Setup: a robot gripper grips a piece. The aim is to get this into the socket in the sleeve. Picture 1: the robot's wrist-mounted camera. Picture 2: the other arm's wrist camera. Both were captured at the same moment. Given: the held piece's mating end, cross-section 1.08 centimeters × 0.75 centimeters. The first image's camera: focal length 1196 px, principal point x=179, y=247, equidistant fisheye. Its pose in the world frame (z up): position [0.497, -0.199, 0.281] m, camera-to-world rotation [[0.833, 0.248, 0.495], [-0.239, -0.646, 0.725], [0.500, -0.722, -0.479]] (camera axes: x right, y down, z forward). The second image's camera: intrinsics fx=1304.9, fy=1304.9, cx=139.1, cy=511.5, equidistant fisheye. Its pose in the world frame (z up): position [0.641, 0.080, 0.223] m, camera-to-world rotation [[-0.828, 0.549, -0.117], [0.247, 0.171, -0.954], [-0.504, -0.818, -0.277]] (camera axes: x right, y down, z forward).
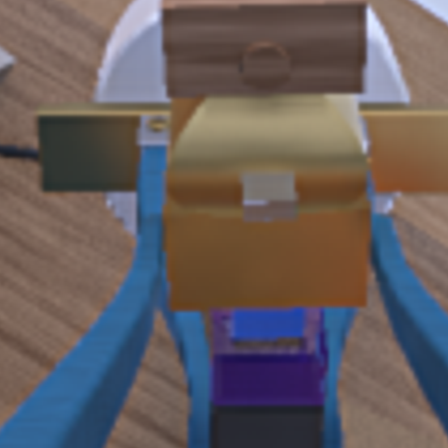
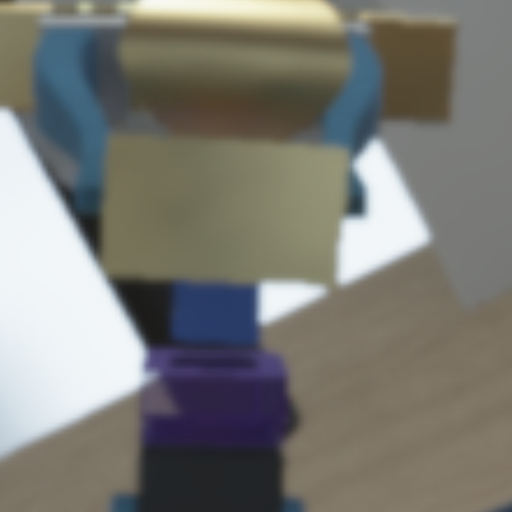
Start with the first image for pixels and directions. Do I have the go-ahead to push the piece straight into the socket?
Not yet. Tilt the piece's tail end 3° farther from the camera, pivoting on its leading end. Move the piece 1.3 mm farther from the camera. Then push it straight in.
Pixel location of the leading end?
x=267, y=323
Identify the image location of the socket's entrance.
x=268, y=332
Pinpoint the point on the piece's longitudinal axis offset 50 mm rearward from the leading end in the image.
x=262, y=28
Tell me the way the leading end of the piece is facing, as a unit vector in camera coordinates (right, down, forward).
[0.05, 0.81, 0.59]
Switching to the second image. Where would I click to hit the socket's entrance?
x=213, y=362
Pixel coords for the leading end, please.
x=215, y=338
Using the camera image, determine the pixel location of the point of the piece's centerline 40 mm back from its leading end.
x=232, y=19
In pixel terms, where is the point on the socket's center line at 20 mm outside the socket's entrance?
x=217, y=203
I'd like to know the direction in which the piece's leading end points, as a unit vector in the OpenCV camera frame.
[-0.05, 0.96, 0.27]
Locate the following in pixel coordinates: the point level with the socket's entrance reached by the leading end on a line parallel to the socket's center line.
x=214, y=360
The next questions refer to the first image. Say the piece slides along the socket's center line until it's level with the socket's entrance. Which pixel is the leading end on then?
x=267, y=337
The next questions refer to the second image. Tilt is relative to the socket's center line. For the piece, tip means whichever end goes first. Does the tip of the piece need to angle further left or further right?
Further right
